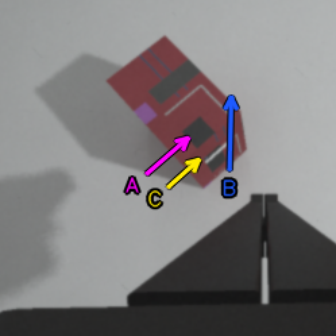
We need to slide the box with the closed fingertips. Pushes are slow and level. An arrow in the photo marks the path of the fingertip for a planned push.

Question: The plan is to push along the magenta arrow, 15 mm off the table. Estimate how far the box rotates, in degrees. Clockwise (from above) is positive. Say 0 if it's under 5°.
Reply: 0
